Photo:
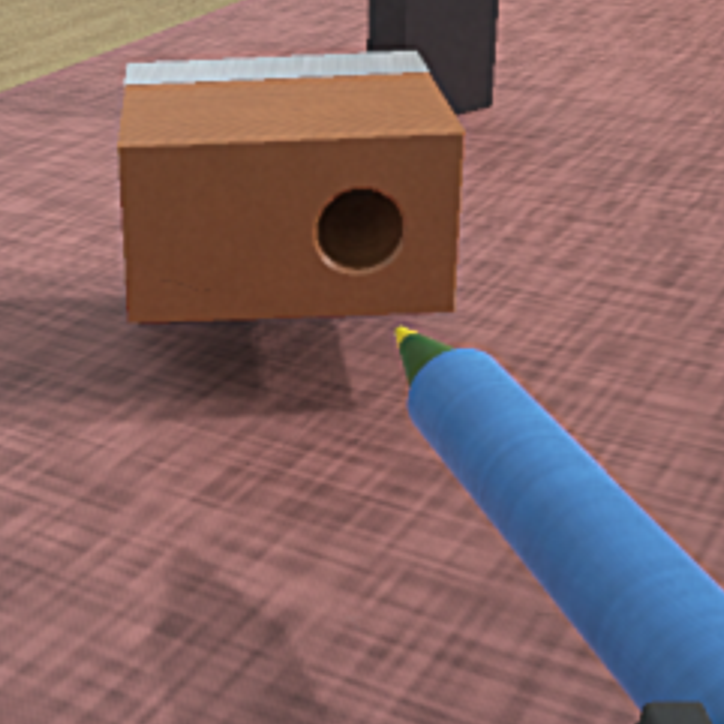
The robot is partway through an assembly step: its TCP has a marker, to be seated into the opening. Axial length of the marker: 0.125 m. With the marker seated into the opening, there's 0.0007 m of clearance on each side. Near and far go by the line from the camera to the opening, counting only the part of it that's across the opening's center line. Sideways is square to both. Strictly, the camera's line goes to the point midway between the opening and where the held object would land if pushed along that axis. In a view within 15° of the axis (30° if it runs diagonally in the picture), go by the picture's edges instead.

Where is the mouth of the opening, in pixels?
(360, 231)
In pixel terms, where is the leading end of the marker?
(399, 330)
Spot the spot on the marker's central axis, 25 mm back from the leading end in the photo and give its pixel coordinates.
(461, 400)
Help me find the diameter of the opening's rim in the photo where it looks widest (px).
88
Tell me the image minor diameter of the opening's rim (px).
80
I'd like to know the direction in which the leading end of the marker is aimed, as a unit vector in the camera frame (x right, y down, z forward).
[-0.18, -0.44, 0.88]
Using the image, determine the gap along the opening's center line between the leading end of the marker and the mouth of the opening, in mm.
45
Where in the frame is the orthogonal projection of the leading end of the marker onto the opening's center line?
(392, 330)
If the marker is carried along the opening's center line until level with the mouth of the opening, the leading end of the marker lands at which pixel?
(366, 231)
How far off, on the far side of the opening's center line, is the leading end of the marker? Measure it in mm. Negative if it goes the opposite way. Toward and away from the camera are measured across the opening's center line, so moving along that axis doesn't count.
1
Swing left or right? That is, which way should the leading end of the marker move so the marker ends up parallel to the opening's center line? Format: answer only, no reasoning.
Right
